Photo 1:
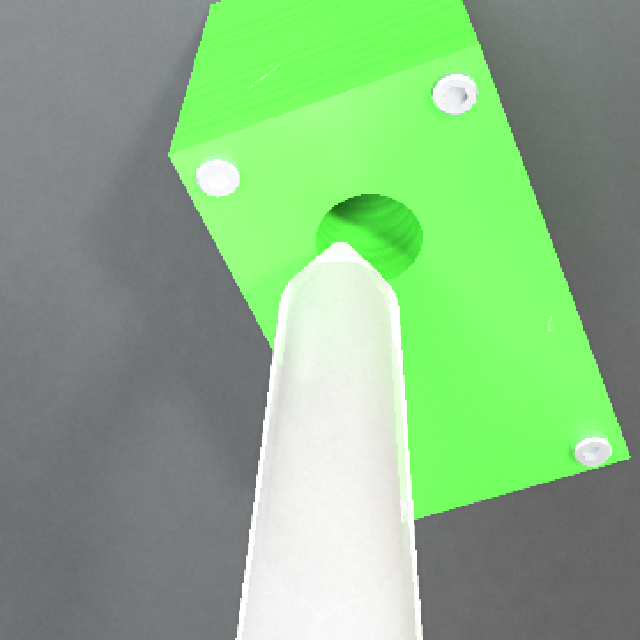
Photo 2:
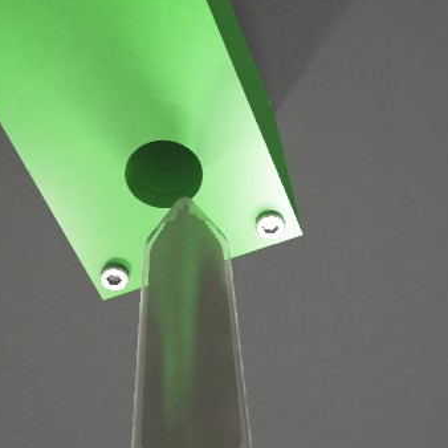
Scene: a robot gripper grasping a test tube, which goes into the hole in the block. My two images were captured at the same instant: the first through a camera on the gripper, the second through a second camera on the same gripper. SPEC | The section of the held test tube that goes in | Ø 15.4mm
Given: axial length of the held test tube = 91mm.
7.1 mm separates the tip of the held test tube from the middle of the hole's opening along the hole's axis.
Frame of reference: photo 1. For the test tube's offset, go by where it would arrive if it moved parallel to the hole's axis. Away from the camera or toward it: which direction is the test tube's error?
Toward the camera.
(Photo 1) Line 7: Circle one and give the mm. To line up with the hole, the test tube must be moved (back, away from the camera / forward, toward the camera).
Back, away from the camera, 3 mm
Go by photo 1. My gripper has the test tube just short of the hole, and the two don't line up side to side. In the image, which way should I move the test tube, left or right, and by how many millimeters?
Right, 4 mm
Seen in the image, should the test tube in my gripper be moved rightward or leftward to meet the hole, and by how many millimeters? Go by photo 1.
Rightward, 4 mm
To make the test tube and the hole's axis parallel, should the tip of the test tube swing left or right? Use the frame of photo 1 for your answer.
left
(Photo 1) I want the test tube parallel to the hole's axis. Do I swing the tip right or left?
left
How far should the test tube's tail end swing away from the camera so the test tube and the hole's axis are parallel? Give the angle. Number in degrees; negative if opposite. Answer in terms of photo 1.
4
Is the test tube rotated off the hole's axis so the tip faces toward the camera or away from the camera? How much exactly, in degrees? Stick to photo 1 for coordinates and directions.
4° away
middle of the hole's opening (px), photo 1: (369, 239)
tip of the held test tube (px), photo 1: (340, 253)
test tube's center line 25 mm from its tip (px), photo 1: (337, 369)
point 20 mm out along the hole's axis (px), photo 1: (377, 329)
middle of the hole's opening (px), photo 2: (163, 175)
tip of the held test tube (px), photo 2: (185, 205)
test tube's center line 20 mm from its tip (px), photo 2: (187, 276)
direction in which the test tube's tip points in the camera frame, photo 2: [-0.04, -0.46, 0.89]
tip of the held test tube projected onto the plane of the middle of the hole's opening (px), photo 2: (186, 186)
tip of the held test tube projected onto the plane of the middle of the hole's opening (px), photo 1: (339, 224)
